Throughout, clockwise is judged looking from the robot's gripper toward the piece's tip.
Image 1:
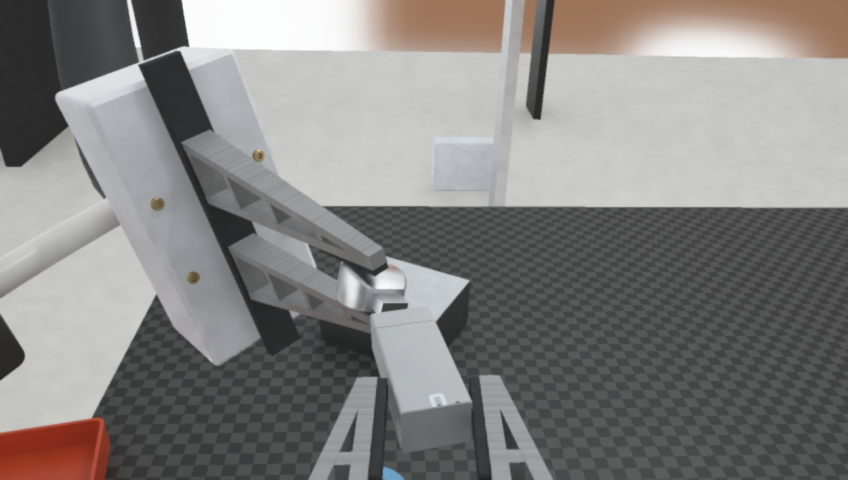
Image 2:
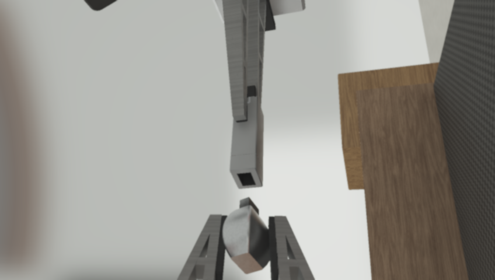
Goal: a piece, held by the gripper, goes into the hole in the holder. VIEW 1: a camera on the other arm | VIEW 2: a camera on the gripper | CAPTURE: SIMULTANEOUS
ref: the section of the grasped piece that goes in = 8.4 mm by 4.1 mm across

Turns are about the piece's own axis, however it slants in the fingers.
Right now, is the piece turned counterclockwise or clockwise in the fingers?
counterclockwise
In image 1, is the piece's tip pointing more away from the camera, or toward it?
toward
